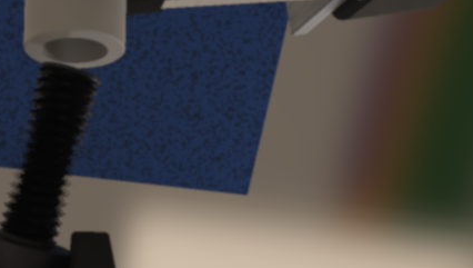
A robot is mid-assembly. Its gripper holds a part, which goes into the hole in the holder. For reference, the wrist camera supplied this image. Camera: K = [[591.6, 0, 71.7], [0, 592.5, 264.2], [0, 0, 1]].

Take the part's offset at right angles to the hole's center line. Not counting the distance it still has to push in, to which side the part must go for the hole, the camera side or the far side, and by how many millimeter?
To the far side, 5.4 mm.
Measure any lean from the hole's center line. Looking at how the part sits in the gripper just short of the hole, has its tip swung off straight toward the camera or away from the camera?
Its tip has swung 10° toward the camera.
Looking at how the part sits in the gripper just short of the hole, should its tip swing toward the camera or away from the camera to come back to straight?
Its tip should swing 10° away from the camera.
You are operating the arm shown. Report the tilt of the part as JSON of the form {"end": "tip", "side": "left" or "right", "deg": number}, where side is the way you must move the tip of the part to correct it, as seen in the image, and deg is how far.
{"end": "tip", "side": "left", "deg": 14}
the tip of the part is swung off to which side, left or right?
right
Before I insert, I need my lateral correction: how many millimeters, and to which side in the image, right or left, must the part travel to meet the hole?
0.7 mm, right
